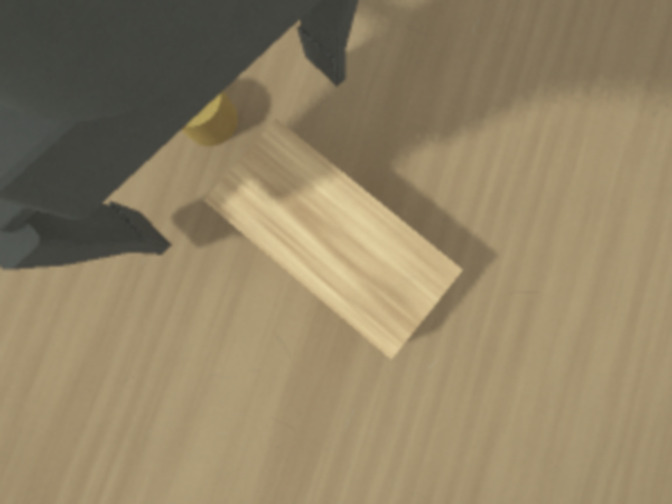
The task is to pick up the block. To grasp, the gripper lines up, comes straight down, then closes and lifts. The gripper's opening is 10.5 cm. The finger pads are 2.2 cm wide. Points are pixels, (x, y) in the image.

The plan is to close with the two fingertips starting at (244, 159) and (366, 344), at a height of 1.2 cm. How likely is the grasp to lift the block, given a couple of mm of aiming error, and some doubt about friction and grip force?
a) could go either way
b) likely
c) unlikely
c
